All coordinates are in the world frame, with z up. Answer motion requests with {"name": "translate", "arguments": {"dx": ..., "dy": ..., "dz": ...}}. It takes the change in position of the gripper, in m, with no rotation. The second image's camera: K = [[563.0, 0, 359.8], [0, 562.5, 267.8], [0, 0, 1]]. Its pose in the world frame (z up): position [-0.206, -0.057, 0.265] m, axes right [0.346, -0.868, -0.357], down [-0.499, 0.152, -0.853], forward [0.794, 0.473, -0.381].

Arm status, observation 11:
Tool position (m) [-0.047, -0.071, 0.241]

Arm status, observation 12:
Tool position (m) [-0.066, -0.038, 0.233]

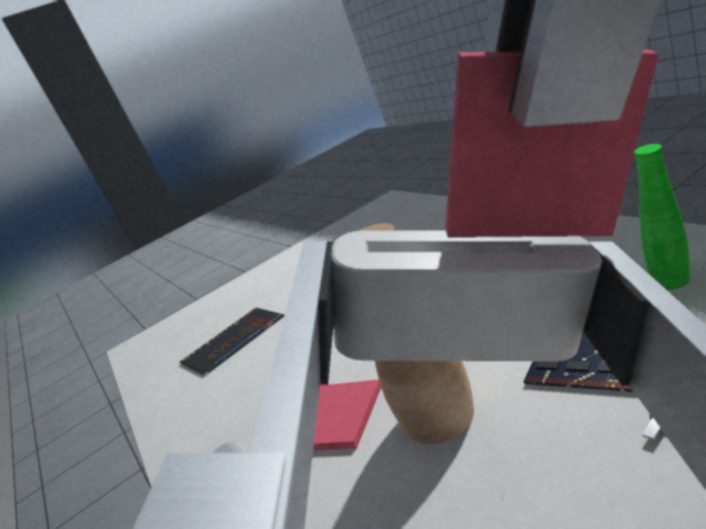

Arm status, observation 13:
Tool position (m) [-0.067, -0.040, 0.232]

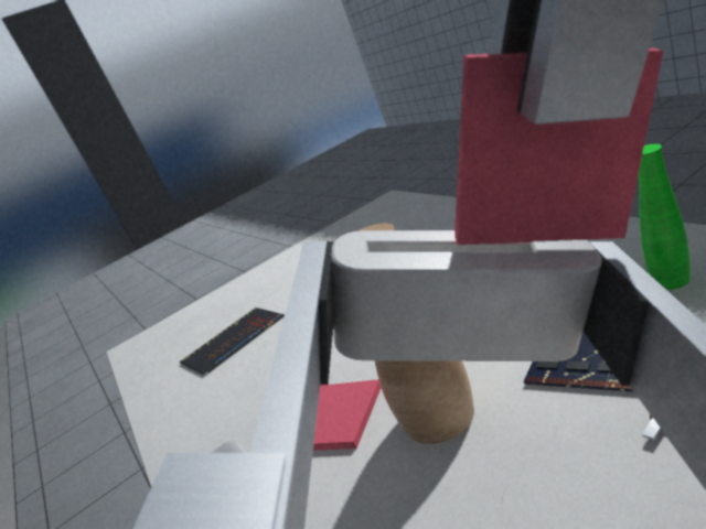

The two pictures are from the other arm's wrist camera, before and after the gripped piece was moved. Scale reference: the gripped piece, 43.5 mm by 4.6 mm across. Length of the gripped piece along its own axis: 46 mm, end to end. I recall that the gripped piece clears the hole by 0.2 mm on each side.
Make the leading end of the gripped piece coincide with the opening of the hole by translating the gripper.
{"name": "translate", "arguments": {"dx": -0.007, "dy": 0.021, "dz": 0.006}}
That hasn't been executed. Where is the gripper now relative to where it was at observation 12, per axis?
[-0.001, -0.002, -0.001]
